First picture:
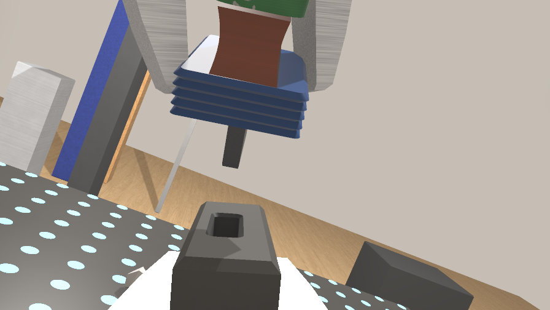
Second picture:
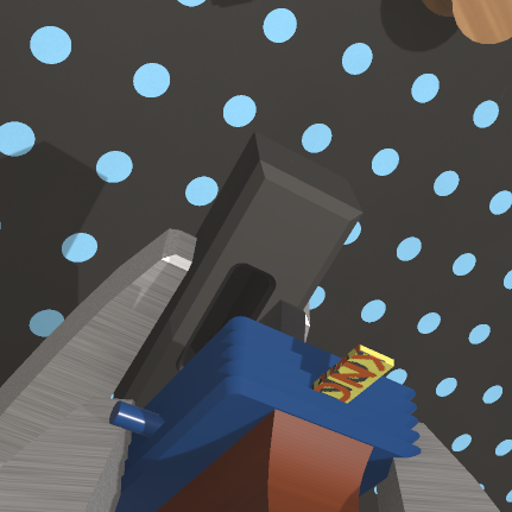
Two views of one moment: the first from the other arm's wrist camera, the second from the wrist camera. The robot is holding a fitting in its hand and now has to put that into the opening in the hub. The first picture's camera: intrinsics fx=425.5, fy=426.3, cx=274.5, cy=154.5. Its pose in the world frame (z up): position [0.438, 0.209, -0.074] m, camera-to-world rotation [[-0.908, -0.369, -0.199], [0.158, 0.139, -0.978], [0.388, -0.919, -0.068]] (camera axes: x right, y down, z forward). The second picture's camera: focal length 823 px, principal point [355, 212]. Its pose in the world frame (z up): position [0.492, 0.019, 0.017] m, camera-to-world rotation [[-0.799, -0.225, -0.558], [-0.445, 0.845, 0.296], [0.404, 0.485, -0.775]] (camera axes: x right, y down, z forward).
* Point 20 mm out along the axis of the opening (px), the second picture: [227, 382]
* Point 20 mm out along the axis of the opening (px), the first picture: [231, 151]
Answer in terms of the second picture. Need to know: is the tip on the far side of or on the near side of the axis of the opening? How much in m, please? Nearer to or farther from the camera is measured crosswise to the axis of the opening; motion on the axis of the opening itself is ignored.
0.0077 m to the near side
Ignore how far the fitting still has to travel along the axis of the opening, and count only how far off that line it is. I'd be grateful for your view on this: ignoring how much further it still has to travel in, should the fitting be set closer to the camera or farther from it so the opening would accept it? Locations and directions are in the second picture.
farther
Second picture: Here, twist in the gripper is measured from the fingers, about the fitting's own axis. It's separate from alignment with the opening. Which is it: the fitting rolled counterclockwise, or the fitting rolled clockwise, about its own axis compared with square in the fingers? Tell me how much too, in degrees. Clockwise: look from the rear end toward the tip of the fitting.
29° clockwise
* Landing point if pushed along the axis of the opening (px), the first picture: [229, 216]
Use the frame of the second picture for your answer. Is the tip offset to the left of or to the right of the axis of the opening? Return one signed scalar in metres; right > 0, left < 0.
0.0056
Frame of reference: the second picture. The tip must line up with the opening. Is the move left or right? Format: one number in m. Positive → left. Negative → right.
0.0056
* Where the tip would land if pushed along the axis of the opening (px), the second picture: [252, 286]
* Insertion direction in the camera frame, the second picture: [-0.16, -0.35, 0.92]
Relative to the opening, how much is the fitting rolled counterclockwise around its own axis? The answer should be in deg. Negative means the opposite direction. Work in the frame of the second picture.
-4
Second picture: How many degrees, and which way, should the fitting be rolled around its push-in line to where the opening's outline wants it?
4° counterclockwise.
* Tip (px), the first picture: [234, 151]
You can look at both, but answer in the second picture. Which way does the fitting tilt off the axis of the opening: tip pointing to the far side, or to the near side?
Near side
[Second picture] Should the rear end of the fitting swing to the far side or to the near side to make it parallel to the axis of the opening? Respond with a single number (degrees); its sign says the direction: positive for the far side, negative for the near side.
-22
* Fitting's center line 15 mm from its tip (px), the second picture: [252, 414]
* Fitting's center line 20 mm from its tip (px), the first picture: [245, 86]
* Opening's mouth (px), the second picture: [225, 325]
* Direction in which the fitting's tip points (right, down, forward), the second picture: [-0.03, -0.68, 0.73]
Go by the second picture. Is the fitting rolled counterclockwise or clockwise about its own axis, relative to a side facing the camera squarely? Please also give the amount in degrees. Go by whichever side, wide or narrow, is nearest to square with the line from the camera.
30° clockwise
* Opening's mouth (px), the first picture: [226, 223]
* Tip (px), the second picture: [258, 337]
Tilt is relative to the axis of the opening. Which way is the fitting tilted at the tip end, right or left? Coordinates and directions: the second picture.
Right
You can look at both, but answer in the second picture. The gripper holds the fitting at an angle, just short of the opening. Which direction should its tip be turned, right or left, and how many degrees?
Left, 7 degrees
